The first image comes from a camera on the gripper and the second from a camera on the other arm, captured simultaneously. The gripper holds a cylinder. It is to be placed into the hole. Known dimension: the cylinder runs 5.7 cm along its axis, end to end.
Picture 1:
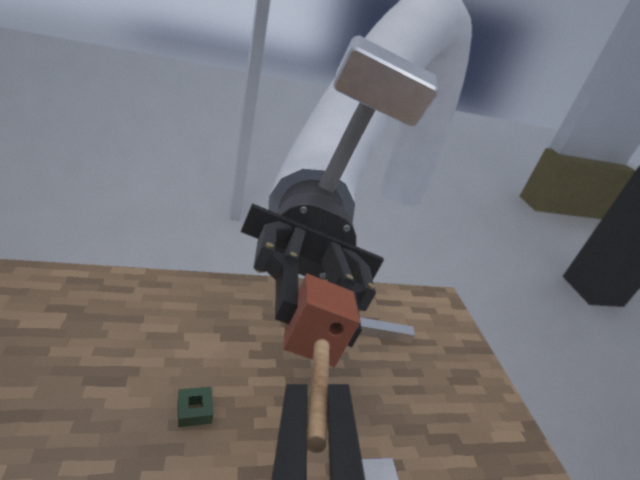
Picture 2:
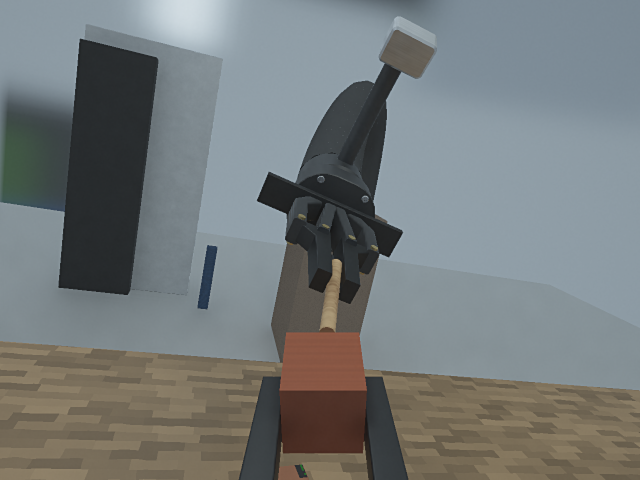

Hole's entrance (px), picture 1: [336, 329]
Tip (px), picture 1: [321, 345]
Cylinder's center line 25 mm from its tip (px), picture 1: [319, 381]
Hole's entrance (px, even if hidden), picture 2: [310, 348]
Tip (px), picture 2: [327, 333]
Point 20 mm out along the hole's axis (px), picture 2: [311, 317]
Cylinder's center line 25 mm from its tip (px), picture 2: [331, 298]
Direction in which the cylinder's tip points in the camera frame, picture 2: [-0.10, 0.45, -0.89]
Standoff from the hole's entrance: 0.013 m
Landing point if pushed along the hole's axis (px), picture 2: [327, 354]
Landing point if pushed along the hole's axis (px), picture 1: [320, 329]
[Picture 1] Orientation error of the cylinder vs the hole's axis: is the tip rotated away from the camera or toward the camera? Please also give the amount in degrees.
4.2° away
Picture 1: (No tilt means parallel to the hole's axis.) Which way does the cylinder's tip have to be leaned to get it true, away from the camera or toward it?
Toward
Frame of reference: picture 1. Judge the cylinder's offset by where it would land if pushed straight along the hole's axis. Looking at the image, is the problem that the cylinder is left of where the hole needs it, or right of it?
It's left of it.
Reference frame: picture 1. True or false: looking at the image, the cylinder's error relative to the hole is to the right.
False
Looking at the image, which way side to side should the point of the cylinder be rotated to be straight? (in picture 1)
Left
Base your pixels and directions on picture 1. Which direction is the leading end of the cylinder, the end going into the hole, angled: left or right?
right
